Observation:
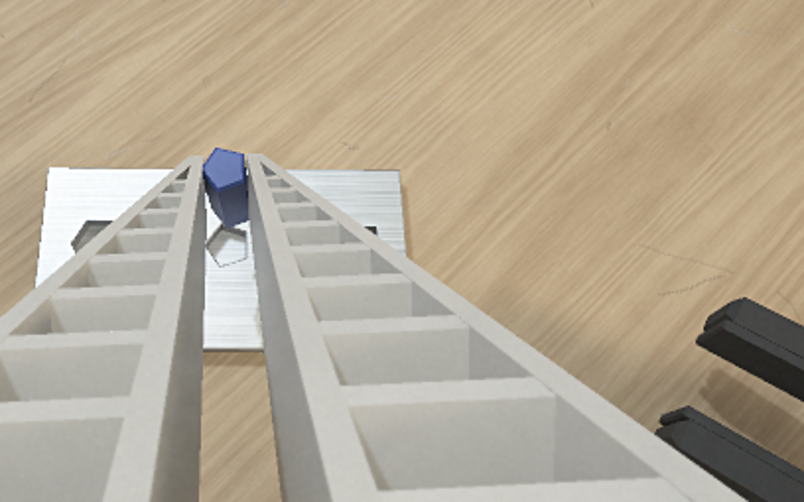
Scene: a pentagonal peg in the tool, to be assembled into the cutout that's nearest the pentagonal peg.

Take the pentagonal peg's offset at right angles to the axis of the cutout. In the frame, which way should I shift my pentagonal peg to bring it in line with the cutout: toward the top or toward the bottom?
bottom
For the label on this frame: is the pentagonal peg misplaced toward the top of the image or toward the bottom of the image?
Top
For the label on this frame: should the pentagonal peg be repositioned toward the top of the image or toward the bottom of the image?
Bottom
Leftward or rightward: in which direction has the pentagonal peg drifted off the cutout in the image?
Rightward
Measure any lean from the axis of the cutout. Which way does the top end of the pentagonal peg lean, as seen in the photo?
Left
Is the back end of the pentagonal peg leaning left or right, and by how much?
Left, 3°
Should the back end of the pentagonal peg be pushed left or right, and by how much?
Right, 3°
